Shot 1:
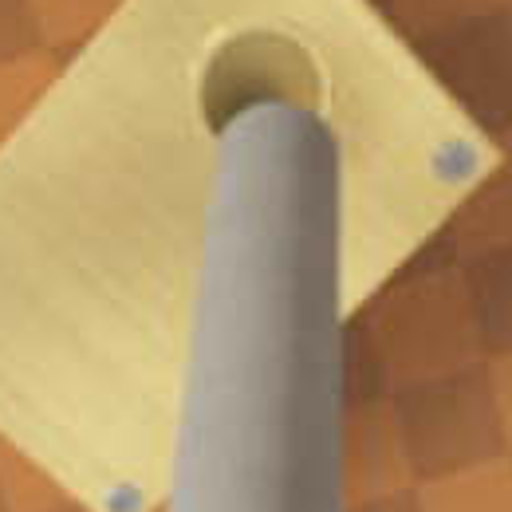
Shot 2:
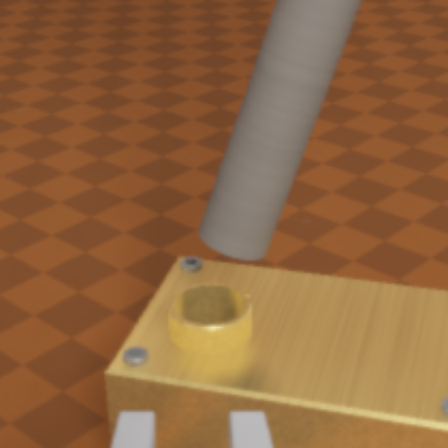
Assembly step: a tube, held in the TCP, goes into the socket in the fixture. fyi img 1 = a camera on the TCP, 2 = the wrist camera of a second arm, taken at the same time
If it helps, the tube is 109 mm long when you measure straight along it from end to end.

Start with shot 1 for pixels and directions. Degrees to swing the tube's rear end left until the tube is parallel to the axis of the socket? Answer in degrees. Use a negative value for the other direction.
-5

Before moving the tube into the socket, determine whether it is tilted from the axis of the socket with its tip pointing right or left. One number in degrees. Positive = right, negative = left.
5

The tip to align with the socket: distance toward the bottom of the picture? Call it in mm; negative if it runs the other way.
-7.0

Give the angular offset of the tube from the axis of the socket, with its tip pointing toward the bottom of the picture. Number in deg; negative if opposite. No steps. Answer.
-19

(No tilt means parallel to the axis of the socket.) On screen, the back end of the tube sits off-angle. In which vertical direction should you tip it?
Up

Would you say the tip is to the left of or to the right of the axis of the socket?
right

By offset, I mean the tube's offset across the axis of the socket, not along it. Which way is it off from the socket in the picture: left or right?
Right
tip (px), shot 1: (277, 164)
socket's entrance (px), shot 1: (262, 96)
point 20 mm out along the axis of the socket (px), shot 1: (270, 110)
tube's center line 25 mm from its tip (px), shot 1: (271, 264)
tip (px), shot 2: (232, 241)
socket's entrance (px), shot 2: (209, 304)
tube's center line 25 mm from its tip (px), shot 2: (267, 142)
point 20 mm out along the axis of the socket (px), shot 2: (207, 228)
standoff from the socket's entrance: 13.9 mm
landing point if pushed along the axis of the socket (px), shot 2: (233, 293)
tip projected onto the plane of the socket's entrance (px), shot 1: (271, 151)
